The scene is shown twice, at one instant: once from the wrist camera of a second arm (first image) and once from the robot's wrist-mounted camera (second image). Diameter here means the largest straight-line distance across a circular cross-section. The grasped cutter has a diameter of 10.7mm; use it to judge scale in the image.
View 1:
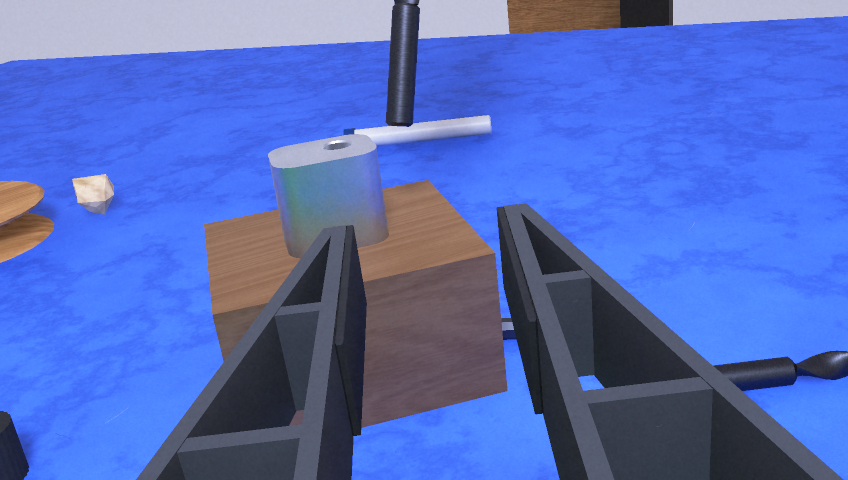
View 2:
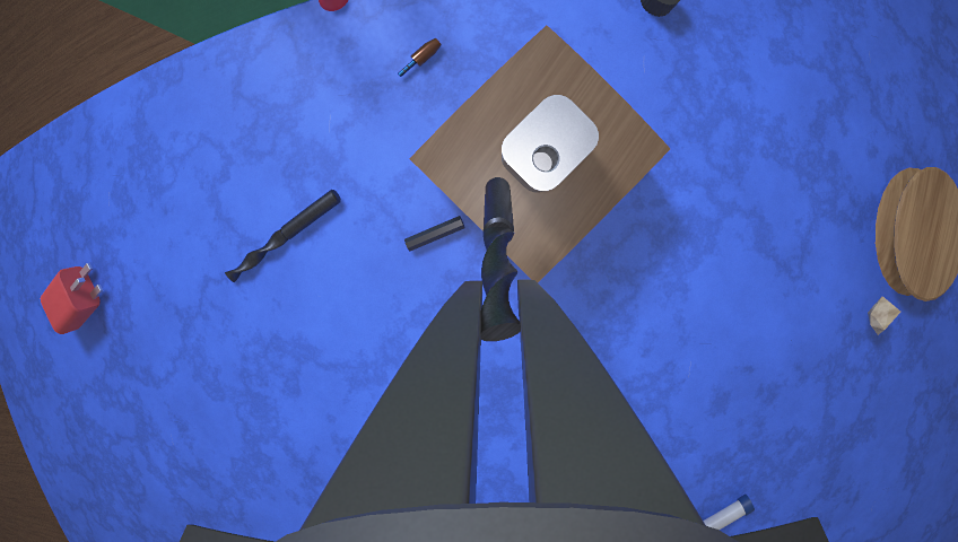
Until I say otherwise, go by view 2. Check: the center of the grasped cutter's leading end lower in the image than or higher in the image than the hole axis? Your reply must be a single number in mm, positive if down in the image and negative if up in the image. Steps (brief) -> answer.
Leading end at (497, 188), hole at (545, 158)
Gap along the axis ≈ 4.6 mm
Pushed straight in, it lands at (497, 188)
Its miss has a component of 30.6 px down in the image
Scale that way ≈ 2.26 px/mm
Offset = 30.6 / 2.26 = 13.5 mm
So: 13.5
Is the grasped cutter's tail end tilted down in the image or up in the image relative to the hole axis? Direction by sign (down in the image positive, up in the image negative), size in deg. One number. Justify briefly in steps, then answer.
Leading end at (497, 188)
50 mm back along its center line: (498, 237)
If it were straight, that would be at (497, 183)
The difference has a component of 54.0 px down in the image
At about 3.02 px/mm, that's 54.0 / 3.02 = 17.9 mm
Its tail end leans asin(17.9 / 50) = 21° that way, so its leading end points up in the image
So: 21
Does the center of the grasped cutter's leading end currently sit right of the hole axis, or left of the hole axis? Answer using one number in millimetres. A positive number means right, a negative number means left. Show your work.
Leading end at (497, 188), hole at (545, 158)
Gap along the axis ≈ 4.6 mm
Pushed straight in, it lands at (497, 188)
Its miss has a component of 48.2 px left
Scale that way ≈ 2.27 px/mm
Offset = 48.2 / 2.27 = 21.2 mm
So: -21.2
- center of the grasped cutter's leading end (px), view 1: (399, 125)
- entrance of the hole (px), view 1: (337, 144)
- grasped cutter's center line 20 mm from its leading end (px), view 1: (402, 74)
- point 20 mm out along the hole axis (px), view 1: (329, 95)
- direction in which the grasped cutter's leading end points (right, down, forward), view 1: [-0.06, 0.99, 0.09]
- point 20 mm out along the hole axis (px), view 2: (550, 153)
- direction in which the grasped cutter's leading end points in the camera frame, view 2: [0.03, -0.49, 0.87]
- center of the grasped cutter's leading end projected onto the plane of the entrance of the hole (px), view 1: (400, 137)
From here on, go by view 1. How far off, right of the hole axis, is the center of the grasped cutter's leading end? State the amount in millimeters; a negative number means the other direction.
25.1
